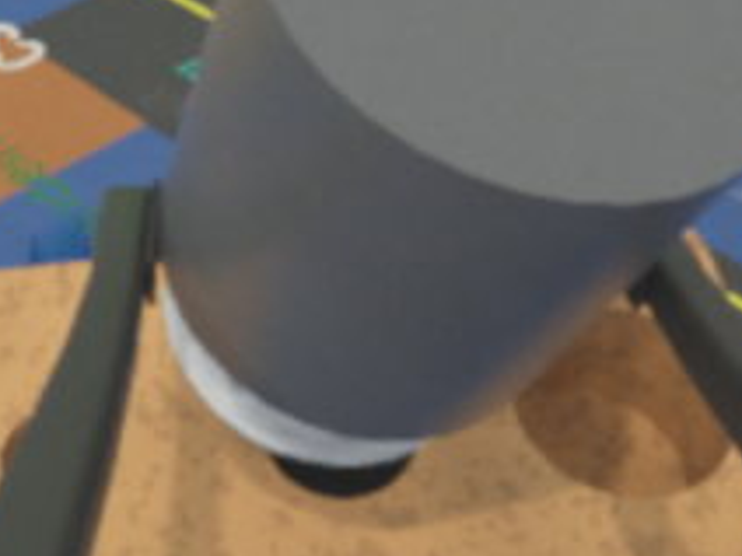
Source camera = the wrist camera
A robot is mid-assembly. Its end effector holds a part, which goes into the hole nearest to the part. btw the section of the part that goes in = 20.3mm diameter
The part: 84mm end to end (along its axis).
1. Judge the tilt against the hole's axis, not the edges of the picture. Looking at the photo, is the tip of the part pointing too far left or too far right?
It's pointing too far left.
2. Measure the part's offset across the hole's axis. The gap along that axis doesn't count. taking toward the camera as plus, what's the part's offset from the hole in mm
-3.6 mm
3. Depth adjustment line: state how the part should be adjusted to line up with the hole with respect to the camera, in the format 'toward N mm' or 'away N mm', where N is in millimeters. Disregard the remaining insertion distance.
toward 3.6 mm
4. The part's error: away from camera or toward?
Away from the camera.
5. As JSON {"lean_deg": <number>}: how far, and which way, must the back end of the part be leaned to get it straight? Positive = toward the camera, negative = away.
{"lean_deg": -5}
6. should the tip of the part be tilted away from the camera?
no
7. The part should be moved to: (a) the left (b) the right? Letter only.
b
